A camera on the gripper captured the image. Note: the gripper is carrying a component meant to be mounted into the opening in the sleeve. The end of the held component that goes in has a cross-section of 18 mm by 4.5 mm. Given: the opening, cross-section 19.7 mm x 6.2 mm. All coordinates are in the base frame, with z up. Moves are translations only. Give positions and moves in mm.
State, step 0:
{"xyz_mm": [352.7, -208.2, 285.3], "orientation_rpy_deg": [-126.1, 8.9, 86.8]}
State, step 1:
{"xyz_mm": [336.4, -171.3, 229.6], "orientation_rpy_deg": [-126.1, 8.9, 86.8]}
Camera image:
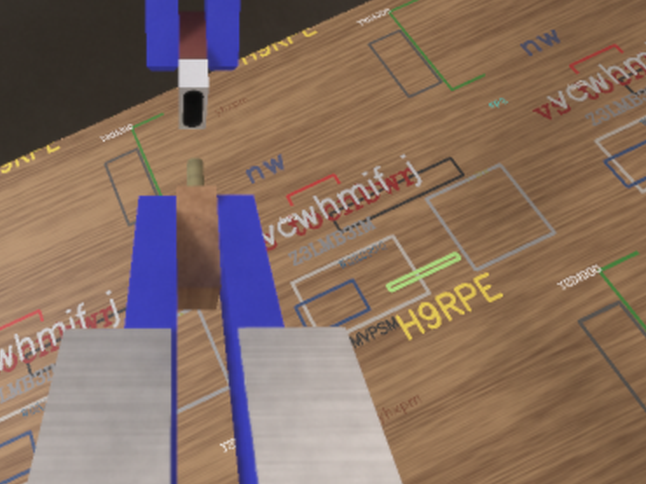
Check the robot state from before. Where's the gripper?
[336.4, -171.3, 229.6]
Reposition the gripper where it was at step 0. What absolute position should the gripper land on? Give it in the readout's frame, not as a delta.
[352.7, -208.2, 285.3]
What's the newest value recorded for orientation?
[-126.1, 8.9, 86.8]
